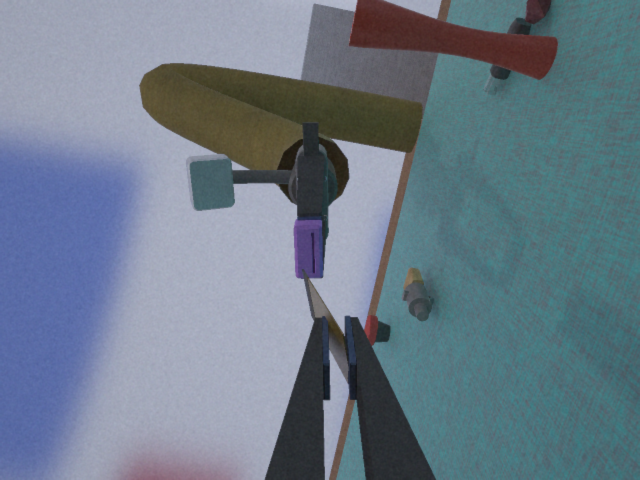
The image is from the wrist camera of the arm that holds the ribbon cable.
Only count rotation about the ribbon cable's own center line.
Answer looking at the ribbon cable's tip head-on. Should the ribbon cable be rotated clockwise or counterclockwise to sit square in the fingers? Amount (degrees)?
counterclockwise, 9 degrees
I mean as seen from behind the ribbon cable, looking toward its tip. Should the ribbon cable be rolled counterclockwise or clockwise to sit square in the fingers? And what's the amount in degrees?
clockwise, 9 degrees
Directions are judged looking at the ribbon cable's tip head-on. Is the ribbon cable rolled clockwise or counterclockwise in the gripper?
clockwise
